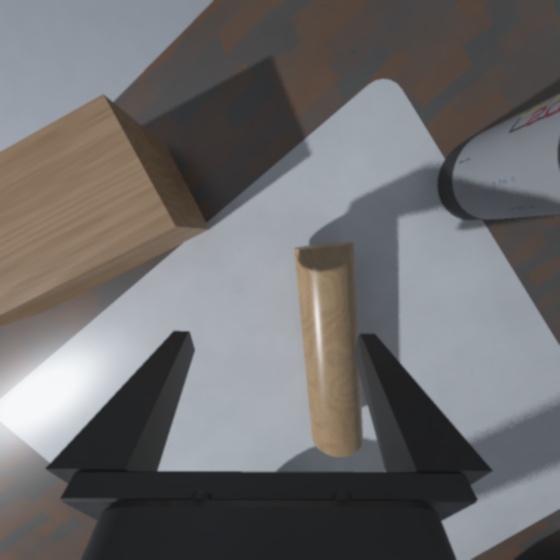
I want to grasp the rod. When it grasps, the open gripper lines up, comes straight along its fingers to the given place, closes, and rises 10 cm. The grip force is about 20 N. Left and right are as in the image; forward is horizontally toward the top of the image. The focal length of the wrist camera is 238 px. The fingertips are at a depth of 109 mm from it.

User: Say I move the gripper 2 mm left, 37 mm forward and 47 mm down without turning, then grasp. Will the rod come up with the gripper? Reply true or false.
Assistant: false

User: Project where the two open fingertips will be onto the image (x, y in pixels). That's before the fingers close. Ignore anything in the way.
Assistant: (210, 251) and (331, 254)

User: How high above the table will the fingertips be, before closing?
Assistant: 28 mm

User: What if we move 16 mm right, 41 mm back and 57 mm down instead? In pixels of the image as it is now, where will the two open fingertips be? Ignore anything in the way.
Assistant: (246, 358) and (349, 360)
